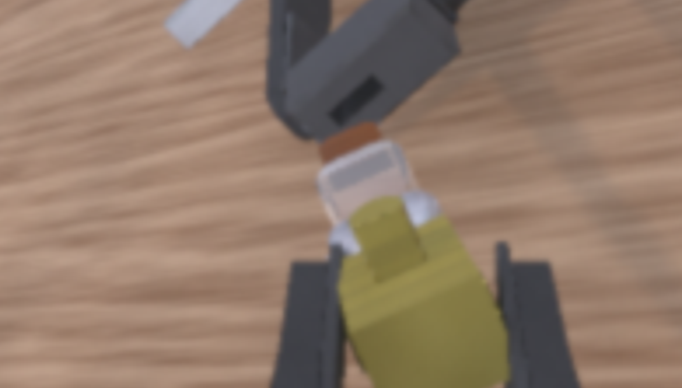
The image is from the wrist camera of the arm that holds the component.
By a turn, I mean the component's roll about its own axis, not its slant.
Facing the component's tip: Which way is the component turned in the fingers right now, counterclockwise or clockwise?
Clockwise
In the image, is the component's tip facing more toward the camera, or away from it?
Away
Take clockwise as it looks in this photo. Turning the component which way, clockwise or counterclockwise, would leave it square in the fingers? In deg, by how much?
21 degrees clockwise
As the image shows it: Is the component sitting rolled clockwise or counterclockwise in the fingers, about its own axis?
Counterclockwise
